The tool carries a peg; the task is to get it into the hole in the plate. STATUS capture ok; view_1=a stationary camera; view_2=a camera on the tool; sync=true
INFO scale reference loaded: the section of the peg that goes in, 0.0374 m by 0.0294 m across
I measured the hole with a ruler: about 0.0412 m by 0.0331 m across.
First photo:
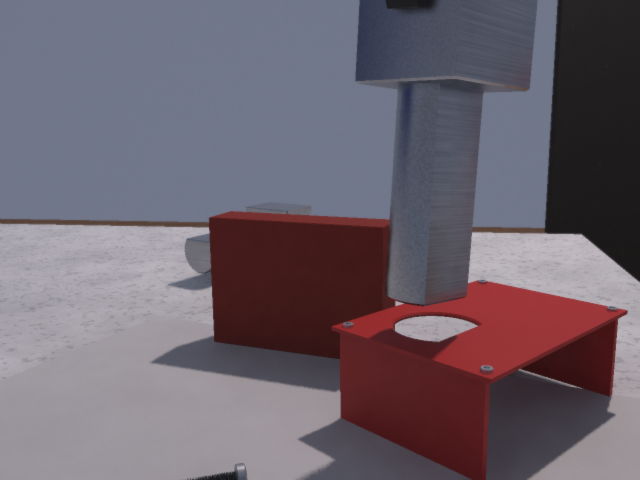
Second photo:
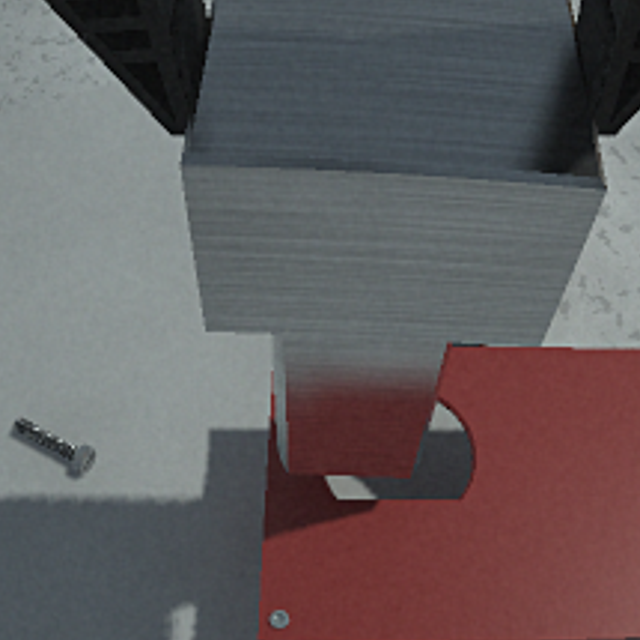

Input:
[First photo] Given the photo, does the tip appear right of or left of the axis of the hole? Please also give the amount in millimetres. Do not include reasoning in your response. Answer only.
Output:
5.1 mm left

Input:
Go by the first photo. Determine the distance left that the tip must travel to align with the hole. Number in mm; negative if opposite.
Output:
-5.1

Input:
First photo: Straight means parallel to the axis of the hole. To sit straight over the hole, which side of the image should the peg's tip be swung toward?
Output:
Right

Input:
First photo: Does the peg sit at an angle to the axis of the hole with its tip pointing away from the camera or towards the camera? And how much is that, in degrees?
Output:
4° towards

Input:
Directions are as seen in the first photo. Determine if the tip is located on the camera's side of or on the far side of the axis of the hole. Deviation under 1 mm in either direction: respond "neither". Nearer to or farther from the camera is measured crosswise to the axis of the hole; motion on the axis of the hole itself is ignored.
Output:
Camera's side

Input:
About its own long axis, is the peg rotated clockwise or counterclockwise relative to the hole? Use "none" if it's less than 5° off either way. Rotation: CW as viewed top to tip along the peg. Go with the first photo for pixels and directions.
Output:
none
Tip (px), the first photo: (426, 297)
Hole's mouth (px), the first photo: (437, 325)
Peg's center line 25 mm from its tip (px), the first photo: (430, 242)
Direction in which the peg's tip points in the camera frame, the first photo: [-0.05, 0.99, 0.14]
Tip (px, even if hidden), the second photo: (350, 438)
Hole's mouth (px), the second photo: (397, 454)
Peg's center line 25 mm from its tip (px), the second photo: (355, 393)
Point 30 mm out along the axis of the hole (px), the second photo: (399, 404)
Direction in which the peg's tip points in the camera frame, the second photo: [-0.07, 0.46, 0.89]
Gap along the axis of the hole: 16.8 mm
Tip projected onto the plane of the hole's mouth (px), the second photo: (352, 465)
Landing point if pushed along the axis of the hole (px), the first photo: (425, 333)

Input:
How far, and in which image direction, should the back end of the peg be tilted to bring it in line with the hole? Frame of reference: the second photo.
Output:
5° to the left

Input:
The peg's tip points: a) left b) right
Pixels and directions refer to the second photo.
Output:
a

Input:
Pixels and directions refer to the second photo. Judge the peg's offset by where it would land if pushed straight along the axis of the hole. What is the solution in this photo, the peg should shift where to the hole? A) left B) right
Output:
B
